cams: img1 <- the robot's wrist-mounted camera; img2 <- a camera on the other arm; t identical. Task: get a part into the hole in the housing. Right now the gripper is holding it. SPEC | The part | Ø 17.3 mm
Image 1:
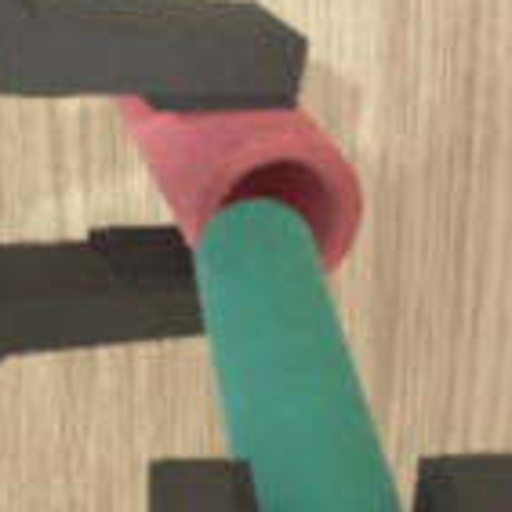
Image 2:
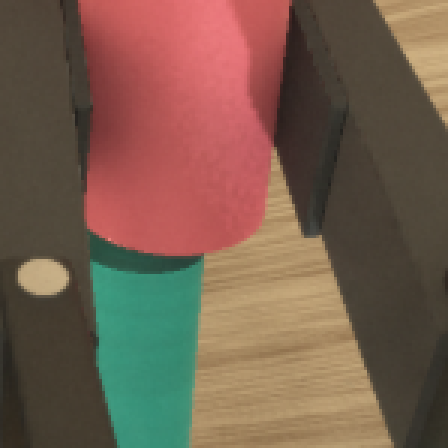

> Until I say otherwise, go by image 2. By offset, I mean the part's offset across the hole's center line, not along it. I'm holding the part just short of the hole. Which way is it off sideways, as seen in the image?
Left.
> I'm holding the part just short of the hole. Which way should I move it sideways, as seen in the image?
Right.
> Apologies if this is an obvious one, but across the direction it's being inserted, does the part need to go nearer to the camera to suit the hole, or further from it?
further
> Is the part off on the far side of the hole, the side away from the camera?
No
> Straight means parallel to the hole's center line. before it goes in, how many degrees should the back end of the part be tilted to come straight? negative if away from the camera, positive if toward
-9°
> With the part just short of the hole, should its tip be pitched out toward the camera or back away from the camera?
Out toward the camera
